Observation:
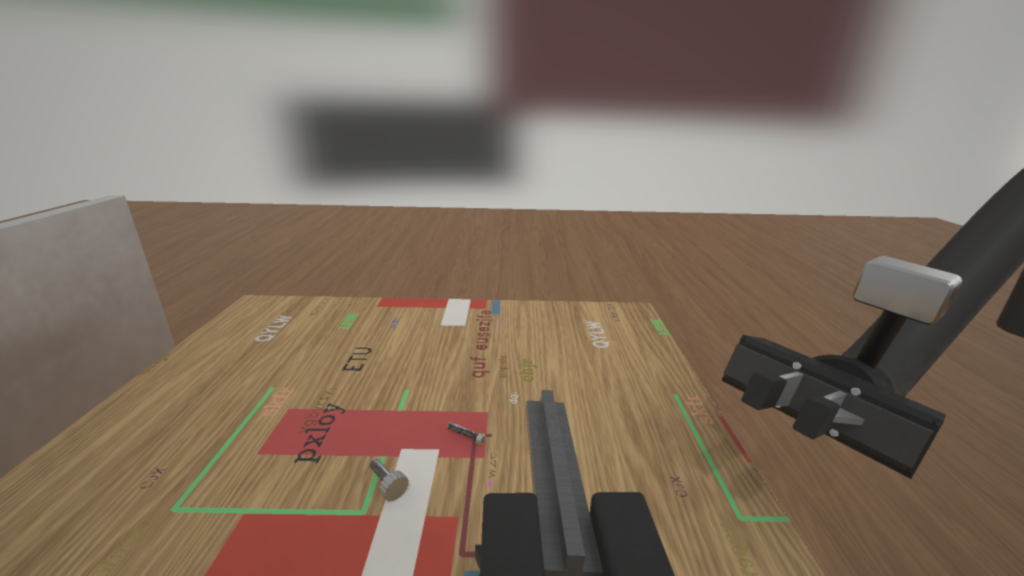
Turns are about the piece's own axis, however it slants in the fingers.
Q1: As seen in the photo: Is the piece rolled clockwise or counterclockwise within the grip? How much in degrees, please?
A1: clockwise, 4.3 degrees
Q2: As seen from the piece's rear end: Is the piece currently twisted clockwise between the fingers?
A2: yes
